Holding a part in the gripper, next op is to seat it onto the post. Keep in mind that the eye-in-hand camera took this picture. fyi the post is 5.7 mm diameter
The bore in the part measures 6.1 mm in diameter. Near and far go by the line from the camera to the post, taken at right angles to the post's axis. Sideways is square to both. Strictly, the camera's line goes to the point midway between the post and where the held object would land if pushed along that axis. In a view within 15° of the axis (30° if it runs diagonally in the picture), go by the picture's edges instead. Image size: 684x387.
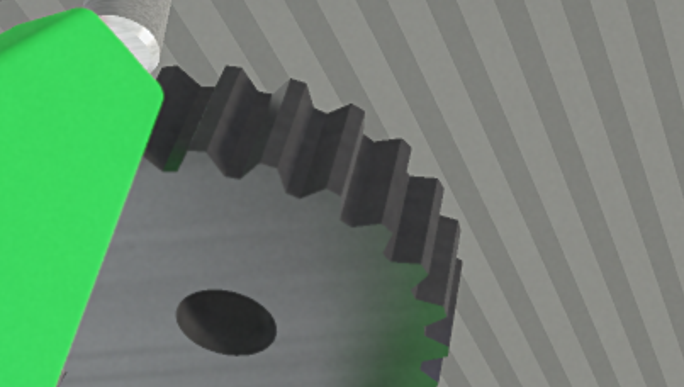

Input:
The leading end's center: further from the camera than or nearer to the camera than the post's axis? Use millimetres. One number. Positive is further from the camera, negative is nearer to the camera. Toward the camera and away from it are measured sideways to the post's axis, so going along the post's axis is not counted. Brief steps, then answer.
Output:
Leading end at (256, 236), post at (116, 53)
Gap along the axis ≈ 16.4 mm
Pushed straight on, it lands at (271, 87)
Its miss has a component of 0.9 px further from the camera
Scale that way ≈ 10.69 px/mm
Offset = 0.9 / 10.69 = 0.1 mm
Final answer: 0.1

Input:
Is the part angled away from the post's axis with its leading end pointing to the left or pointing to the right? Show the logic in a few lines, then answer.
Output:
Leading end at (256, 236)
10 mm back along its center line: (219, 345)
If it were straight, that would be at (246, 348)
The difference has a component of 26.8 px to the left
At about 17.38 px/mm, that's 26.8 / 17.38 = 1.5 mm
Its back end leans asin(1.5 / 10) = 9° that way, so its leading end points to the right
Final answer: Right
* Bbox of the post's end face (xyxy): [80, 26, 150, 78]
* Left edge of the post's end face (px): (81, 45)
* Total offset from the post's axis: 10.8 mm
